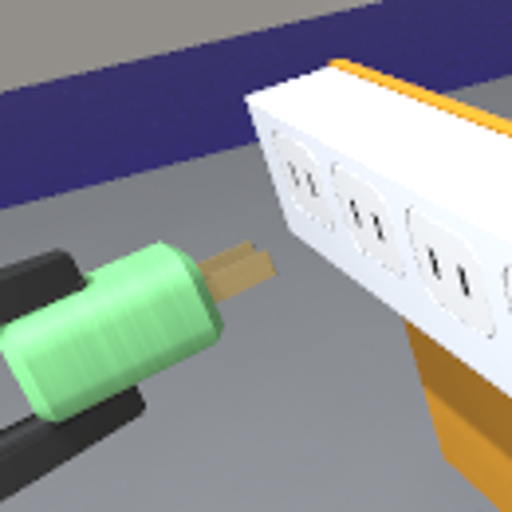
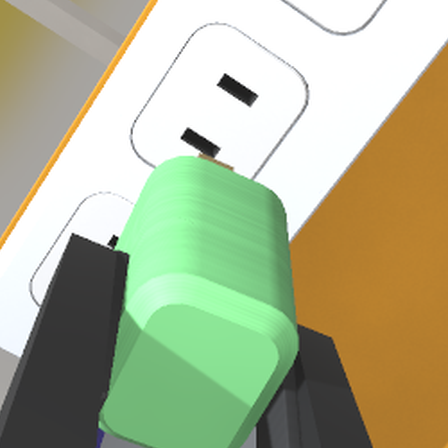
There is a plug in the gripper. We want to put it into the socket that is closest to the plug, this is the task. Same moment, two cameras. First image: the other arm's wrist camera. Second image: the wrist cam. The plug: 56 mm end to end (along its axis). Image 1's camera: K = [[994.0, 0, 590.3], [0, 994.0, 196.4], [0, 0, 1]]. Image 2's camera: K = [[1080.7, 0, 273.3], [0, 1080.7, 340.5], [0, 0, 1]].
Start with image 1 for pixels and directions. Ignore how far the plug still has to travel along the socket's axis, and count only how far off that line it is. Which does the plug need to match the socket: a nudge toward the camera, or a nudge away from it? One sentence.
It needs a nudge toward the camera.
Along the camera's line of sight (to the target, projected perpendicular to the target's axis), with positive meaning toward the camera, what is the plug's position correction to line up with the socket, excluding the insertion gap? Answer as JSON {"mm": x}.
{"mm": 4.6}
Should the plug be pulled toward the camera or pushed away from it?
pulled
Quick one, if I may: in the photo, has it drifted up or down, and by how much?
Up, 2.1 mm
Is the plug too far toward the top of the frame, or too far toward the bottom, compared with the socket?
Too far toward the top
